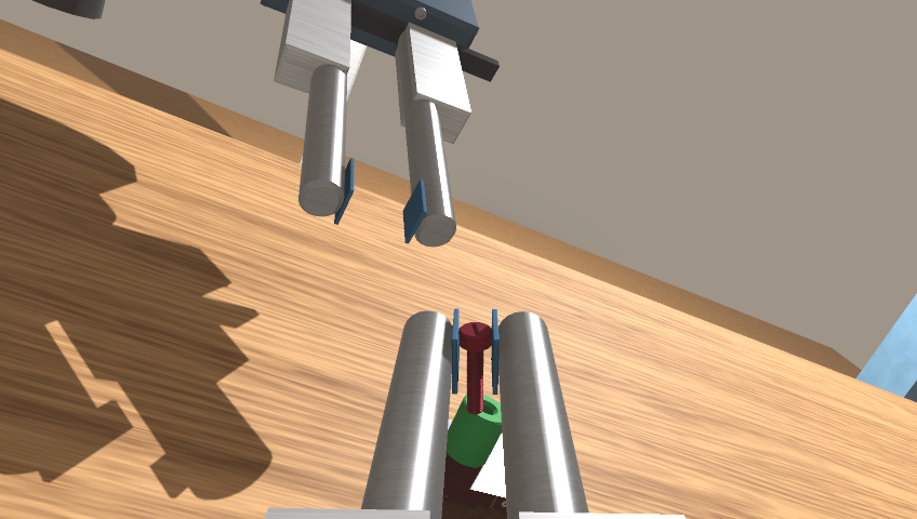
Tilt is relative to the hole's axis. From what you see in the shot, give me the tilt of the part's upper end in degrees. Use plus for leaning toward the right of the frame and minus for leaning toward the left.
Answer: -21.7°

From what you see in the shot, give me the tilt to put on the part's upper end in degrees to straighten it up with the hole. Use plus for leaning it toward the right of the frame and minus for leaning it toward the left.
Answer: 21.7°

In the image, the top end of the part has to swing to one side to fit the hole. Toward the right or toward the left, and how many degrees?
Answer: Toward the right, 21.7°

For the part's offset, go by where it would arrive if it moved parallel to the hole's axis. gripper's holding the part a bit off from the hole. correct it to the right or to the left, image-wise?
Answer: to the right

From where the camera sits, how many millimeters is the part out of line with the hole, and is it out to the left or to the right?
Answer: 2 mm, to the left

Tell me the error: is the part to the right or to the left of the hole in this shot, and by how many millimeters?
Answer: To the left, 2 millimeters

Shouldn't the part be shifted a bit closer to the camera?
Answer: No

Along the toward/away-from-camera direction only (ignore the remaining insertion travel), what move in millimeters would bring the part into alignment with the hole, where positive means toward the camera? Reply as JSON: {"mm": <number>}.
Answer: {"mm": -6}

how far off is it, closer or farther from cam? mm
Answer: closer, 6 mm

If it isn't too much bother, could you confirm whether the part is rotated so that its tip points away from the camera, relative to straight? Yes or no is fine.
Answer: Yes

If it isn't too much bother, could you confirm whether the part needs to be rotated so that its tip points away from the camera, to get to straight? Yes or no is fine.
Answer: No

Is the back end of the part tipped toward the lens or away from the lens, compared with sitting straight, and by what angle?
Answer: Toward the lens, 9.6°
